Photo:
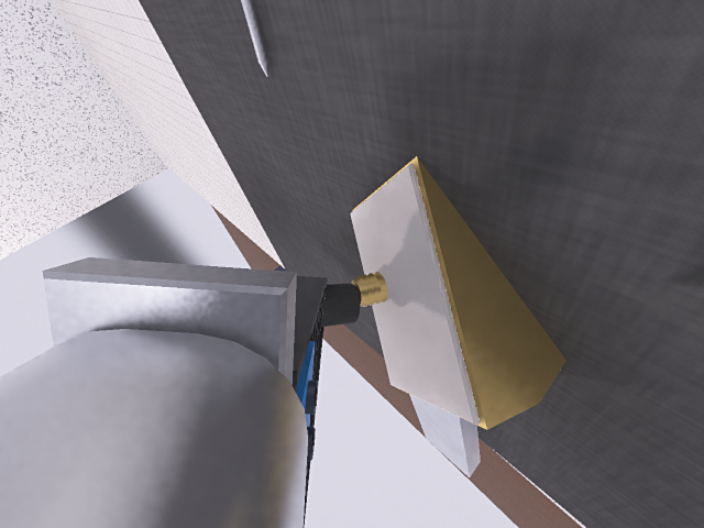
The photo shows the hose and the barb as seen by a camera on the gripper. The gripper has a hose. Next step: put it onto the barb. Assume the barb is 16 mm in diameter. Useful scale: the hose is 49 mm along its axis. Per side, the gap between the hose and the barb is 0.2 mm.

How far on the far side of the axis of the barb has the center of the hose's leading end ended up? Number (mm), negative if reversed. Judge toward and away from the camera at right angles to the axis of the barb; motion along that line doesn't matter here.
2.0
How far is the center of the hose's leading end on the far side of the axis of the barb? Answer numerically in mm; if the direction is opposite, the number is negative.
2.0
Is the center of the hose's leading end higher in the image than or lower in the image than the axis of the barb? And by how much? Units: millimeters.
Lower, 4.3 mm
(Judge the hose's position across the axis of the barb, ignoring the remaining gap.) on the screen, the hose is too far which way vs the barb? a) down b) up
a
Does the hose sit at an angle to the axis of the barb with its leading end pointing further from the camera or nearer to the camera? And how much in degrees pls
Further, 4°
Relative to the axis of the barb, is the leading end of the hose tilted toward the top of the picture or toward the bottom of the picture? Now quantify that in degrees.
Down, 8°
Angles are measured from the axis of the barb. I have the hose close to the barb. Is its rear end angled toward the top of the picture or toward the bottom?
Top
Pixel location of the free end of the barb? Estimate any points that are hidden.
(355, 292)
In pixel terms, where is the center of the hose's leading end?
(351, 302)
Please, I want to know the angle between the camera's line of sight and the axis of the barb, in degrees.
69°
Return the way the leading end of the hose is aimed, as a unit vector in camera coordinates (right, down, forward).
[0.91, -0.02, 0.41]
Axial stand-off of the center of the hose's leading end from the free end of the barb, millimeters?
2.7 mm
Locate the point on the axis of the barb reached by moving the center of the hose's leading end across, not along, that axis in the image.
(350, 294)
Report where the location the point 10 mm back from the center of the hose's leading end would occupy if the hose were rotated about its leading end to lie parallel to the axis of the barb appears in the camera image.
(332, 307)
